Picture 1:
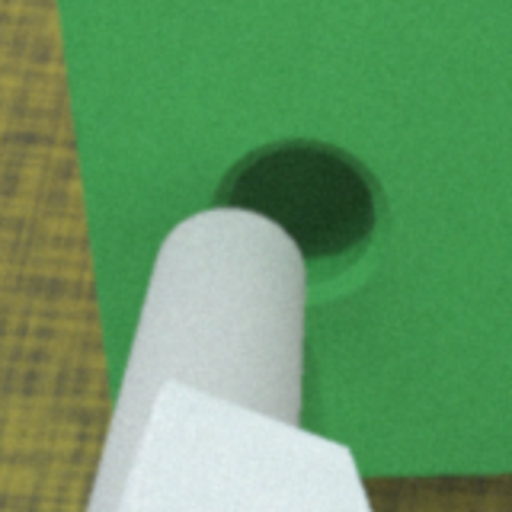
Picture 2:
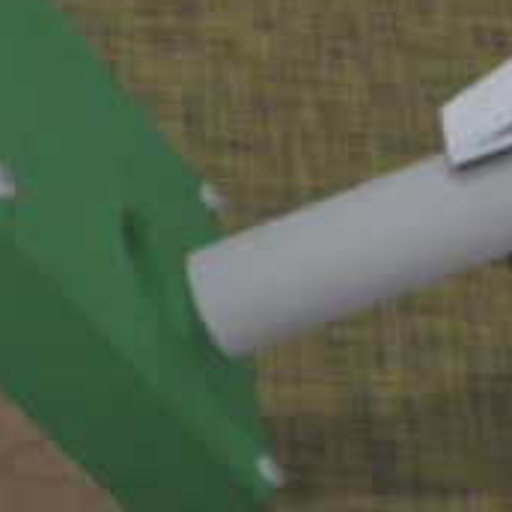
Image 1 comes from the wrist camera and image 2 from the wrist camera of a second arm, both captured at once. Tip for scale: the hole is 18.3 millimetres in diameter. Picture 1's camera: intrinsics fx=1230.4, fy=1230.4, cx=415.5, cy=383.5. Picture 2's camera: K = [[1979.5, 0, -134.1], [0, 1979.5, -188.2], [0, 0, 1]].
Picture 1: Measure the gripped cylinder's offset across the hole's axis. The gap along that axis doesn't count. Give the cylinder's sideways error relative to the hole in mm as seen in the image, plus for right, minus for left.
-7.7 mm

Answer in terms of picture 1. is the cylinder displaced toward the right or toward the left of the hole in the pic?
toward the left

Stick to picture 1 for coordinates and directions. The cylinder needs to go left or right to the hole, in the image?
Right

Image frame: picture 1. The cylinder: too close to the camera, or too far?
Too far

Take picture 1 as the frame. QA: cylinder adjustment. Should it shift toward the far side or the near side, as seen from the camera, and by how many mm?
Near side, 4.3 mm
